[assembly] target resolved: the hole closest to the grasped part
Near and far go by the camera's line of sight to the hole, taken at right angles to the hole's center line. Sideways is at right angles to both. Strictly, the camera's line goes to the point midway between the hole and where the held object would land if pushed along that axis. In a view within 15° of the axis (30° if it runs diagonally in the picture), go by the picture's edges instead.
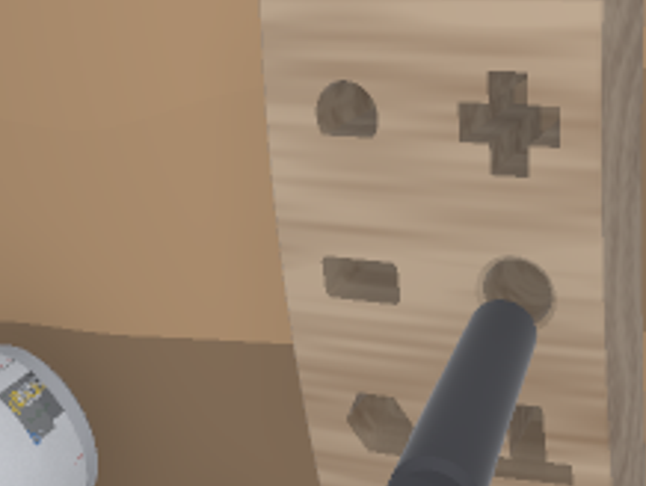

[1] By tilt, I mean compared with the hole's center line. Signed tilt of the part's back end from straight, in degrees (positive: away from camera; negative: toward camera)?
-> -7°

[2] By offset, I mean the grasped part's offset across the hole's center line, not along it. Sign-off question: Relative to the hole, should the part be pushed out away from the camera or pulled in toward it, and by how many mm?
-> In toward the camera, 2 mm

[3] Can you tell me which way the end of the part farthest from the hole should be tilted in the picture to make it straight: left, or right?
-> Left

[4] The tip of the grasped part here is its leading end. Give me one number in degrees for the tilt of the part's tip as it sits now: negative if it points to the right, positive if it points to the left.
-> +5°

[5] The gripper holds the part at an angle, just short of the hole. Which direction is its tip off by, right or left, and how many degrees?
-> Left, 5 degrees

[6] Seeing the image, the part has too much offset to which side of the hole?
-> The right
